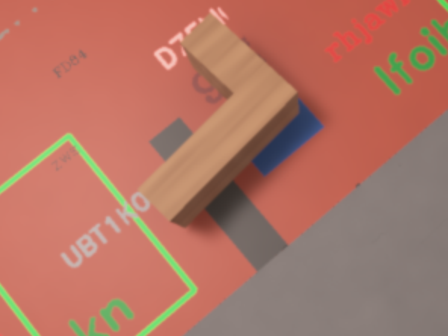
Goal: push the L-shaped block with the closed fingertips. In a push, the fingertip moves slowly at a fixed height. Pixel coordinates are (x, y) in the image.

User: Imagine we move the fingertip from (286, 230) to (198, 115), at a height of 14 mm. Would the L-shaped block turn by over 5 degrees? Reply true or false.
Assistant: true
